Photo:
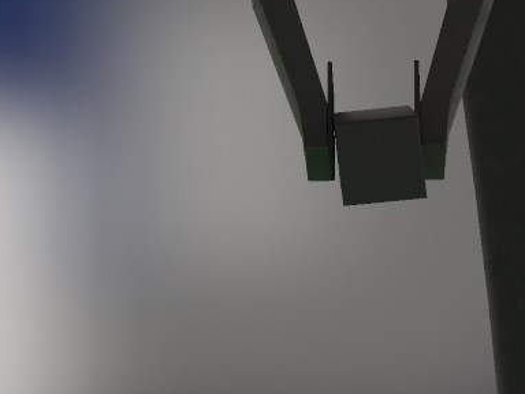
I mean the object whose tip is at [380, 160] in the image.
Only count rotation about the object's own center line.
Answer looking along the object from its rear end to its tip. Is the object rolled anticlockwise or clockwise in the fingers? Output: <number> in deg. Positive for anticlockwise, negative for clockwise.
-4.8
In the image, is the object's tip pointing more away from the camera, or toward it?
Toward
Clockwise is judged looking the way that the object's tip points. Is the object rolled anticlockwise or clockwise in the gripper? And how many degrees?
Clockwise, 4.8°
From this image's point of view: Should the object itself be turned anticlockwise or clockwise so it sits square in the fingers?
Clockwise
